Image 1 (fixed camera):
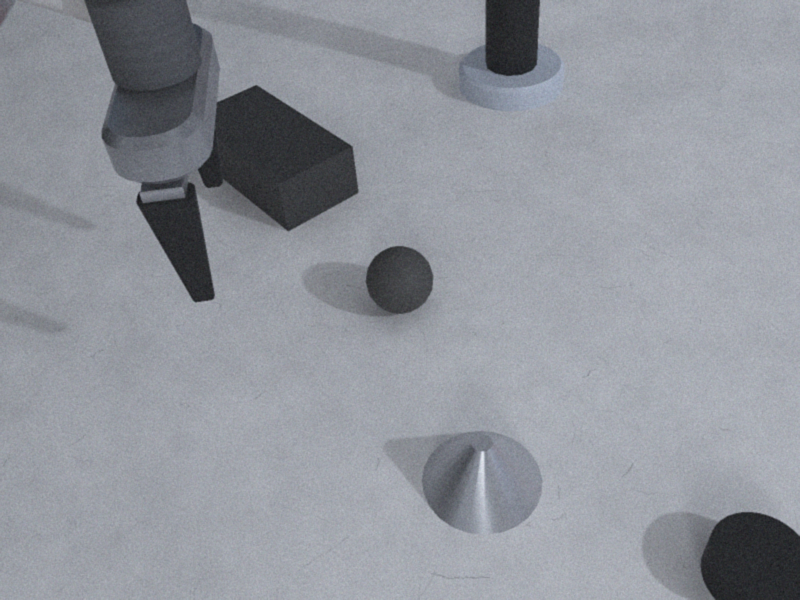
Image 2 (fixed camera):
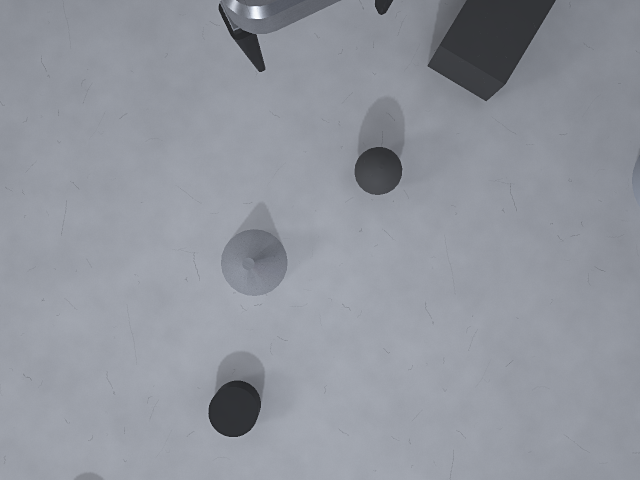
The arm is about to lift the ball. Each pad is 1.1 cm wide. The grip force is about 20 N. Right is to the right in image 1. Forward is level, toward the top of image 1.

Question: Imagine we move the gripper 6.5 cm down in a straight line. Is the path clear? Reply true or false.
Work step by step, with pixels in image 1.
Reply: Path of the gripper's tip: [209, 236] to [234, 317]
Height above the table: 7.9 cm to 1.4 cm
Nothing is in the way.
Answer: true
